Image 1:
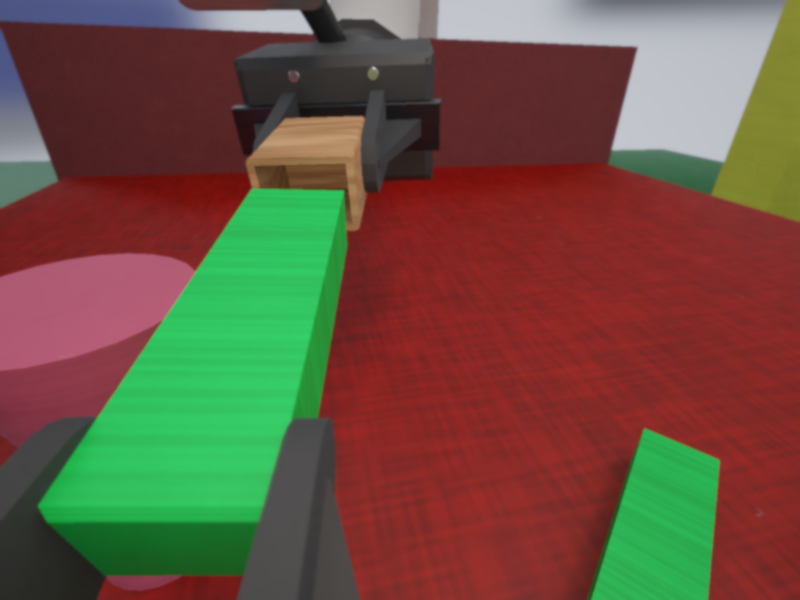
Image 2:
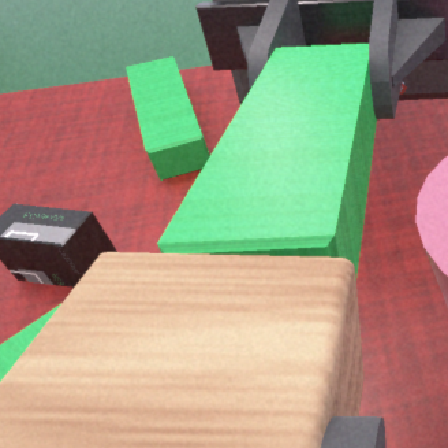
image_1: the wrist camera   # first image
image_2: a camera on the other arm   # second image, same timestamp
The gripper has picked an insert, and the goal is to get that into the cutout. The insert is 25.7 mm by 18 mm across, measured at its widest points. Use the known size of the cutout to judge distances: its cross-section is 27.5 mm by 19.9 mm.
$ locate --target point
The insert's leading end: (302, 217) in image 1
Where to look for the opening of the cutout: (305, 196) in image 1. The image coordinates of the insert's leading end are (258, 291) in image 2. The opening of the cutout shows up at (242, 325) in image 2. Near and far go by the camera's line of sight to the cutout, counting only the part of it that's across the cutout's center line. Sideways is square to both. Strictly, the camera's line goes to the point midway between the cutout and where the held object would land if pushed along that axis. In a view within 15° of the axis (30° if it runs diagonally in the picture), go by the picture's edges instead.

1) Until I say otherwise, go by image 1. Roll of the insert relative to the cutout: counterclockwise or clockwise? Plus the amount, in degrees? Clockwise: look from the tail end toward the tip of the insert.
4 degrees clockwise
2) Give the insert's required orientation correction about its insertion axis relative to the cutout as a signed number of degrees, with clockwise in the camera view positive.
-4°
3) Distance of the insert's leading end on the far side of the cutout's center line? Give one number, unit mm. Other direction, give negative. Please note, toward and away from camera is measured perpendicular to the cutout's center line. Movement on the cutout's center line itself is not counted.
2
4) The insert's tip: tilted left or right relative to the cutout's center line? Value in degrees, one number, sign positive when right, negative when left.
-2
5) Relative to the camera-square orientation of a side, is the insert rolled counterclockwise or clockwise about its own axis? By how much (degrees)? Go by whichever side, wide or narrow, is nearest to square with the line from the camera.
25 degrees counterclockwise
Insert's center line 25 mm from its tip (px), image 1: (285, 262)
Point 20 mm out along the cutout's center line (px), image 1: (290, 226)
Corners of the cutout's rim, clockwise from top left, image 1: (254, 165), (345, 163), (352, 224), (269, 225)
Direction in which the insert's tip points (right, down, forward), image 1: [-0.01, -0.61, 0.79]
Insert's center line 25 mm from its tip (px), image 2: (287, 203)
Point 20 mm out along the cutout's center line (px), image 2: (276, 239)
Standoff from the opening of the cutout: 10 mm
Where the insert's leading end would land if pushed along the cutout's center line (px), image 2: (241, 337)
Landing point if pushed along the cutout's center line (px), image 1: (308, 203)
